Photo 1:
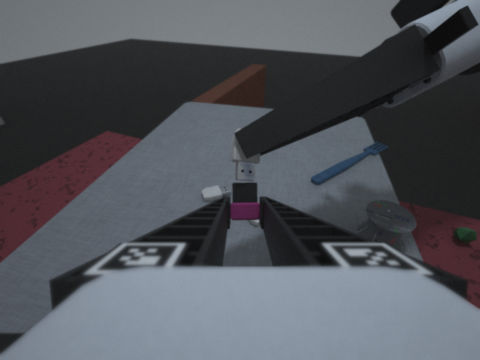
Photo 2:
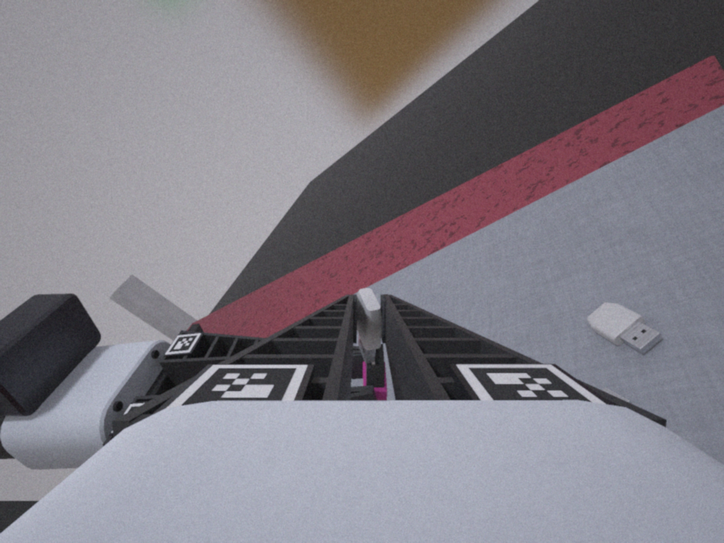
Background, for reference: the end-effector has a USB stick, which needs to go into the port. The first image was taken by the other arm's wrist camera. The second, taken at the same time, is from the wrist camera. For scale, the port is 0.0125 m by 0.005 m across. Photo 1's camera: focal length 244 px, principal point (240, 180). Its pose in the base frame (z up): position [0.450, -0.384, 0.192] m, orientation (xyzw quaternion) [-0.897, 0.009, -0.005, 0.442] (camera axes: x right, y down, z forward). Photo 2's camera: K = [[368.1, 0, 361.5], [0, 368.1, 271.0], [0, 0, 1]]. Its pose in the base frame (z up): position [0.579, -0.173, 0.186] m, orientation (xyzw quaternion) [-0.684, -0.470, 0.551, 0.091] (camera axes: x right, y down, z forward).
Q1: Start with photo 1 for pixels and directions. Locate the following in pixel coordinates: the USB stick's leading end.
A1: (244, 180)
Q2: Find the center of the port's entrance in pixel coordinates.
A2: (244, 183)
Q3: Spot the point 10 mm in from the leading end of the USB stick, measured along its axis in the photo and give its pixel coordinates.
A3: (245, 165)
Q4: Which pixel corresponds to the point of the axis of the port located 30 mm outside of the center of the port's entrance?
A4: (243, 138)
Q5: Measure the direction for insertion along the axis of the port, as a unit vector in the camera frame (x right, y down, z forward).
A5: [0.01, 1.00, -0.08]
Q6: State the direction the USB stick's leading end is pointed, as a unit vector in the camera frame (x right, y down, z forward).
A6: [-0.04, 0.99, -0.11]
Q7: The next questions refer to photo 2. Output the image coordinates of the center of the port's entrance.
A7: (375, 355)
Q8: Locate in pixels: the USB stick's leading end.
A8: (366, 353)
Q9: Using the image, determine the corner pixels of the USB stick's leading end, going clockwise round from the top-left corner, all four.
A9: (358, 344), (367, 343), (374, 361), (365, 364)
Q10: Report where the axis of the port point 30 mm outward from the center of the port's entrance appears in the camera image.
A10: (376, 304)
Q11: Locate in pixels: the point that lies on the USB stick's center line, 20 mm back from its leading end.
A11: (368, 321)
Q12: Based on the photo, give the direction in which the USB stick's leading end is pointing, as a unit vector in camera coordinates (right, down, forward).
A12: [-0.03, 0.81, 0.59]
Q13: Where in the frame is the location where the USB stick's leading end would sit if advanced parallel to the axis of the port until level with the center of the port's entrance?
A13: (366, 355)
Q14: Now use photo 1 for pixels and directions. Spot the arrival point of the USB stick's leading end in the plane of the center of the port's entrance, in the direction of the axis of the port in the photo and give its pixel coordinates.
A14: (244, 182)
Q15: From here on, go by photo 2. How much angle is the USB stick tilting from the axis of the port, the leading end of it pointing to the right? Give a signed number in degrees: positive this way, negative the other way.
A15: -2
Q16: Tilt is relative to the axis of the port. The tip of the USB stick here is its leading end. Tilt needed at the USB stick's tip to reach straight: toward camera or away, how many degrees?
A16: Toward, 3°
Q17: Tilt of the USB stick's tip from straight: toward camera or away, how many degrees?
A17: Away, 3°
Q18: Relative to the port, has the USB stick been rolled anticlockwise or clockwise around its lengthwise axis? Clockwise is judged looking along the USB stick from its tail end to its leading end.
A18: anticlockwise
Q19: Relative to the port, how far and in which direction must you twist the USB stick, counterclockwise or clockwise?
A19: Twist it 17° clockwise.
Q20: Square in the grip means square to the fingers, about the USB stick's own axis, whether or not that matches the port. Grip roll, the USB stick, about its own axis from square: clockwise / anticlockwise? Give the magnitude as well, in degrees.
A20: 16 degrees anticlockwise
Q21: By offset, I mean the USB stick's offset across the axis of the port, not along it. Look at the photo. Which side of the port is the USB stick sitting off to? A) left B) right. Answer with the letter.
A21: A
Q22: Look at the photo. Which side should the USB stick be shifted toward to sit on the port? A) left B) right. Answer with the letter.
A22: B
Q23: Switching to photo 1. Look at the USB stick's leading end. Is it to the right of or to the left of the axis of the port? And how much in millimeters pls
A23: 0 mm
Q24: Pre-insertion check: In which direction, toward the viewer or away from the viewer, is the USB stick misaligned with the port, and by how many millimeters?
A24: Toward the viewer, 4 mm
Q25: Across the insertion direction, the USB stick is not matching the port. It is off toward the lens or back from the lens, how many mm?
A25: Toward the lens, 4 mm.
